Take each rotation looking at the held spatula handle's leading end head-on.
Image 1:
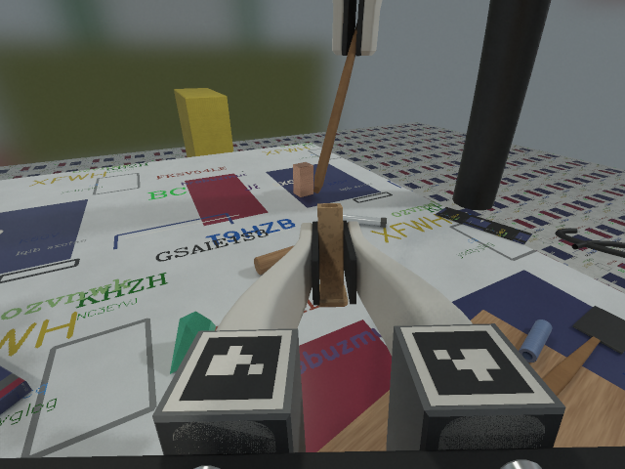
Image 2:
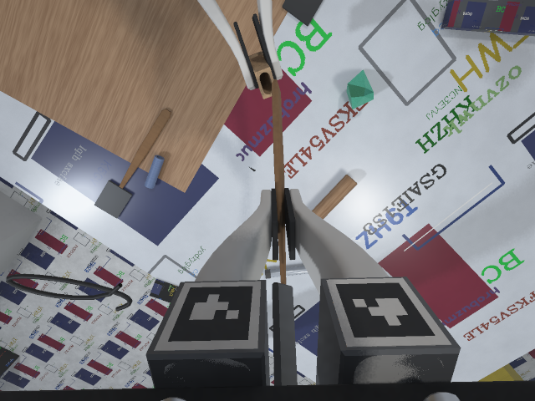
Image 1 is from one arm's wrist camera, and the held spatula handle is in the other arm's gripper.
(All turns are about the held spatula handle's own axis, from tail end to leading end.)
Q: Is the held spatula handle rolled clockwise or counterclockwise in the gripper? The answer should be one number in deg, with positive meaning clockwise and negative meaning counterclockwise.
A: 14
